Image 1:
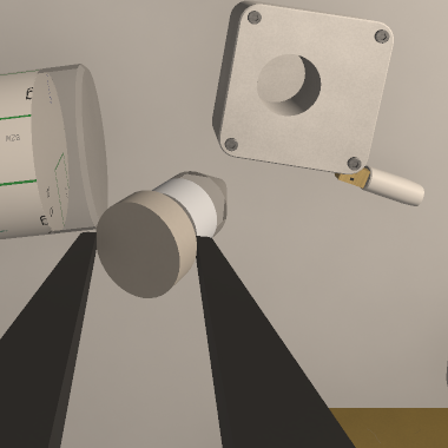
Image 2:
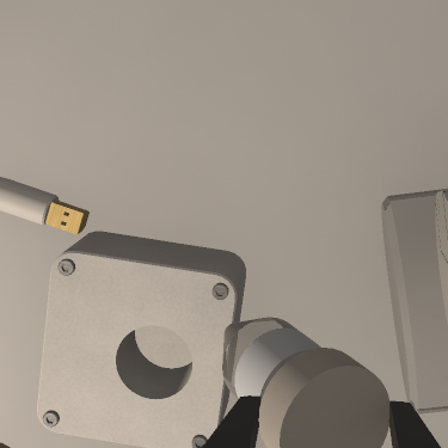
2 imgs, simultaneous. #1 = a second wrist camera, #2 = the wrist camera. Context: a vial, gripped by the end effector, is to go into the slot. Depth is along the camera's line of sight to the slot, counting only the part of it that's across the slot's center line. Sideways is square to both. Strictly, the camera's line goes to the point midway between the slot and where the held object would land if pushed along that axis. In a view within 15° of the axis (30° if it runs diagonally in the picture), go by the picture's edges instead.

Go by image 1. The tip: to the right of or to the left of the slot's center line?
left
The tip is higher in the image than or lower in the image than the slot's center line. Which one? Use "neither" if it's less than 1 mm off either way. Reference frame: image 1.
lower
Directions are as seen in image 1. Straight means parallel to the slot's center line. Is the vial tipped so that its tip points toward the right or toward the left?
Its tip points toward the right.
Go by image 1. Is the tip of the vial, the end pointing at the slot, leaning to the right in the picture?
Yes
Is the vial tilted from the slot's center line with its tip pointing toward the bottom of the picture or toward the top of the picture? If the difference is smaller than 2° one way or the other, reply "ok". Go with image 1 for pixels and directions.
ok
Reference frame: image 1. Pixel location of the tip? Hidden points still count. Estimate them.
(219, 185)
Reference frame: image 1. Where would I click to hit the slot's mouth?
(288, 85)
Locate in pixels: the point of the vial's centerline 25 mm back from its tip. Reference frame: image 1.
(186, 210)
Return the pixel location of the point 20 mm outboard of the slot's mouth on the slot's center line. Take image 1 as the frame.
(301, 96)
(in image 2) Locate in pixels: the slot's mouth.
(154, 362)
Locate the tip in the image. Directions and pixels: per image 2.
(233, 332)
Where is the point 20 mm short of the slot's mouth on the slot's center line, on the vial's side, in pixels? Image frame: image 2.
(138, 390)
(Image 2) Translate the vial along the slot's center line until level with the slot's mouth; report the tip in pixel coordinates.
(250, 284)
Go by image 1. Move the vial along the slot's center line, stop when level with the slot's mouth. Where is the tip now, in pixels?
(207, 148)
